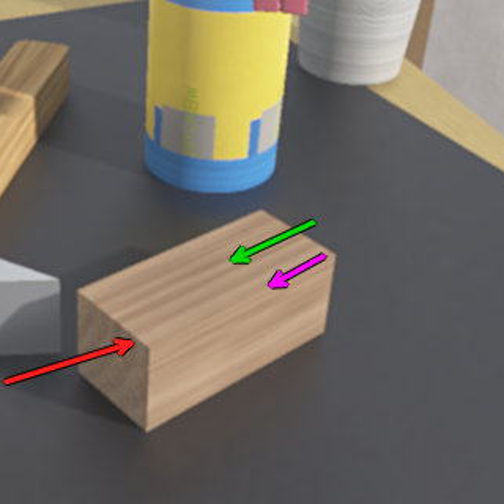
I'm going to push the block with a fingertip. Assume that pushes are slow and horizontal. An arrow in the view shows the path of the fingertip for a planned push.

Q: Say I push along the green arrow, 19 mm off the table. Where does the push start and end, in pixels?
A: From (313, 222) to (233, 259)

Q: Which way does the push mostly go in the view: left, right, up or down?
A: left

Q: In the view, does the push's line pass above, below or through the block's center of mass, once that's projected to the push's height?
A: Above it

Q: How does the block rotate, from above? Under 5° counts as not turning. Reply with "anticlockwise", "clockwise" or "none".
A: anticlockwise
